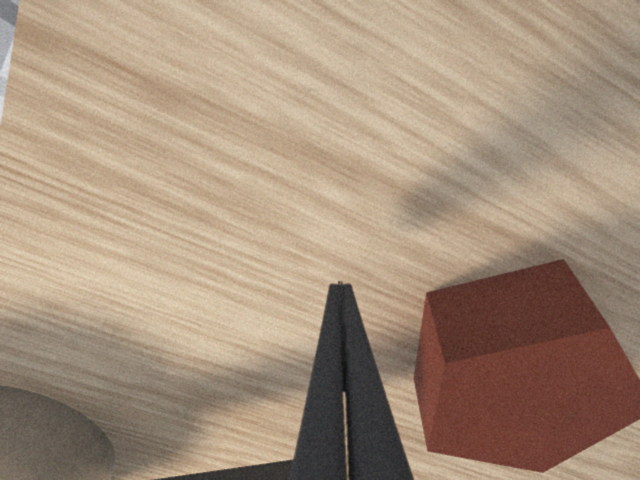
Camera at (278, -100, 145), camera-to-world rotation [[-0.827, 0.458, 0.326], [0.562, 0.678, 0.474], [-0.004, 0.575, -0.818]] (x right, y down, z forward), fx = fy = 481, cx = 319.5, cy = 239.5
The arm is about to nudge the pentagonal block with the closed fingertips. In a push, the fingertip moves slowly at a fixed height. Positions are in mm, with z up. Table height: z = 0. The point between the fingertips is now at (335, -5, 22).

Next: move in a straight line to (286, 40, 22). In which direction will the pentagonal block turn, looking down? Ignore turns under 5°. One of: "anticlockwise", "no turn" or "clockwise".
clockwise

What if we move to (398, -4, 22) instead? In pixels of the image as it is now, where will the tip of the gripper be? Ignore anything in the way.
(205, 366)

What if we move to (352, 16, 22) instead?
(330, 350)

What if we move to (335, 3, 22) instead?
(352, 311)

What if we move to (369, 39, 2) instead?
(328, 360)
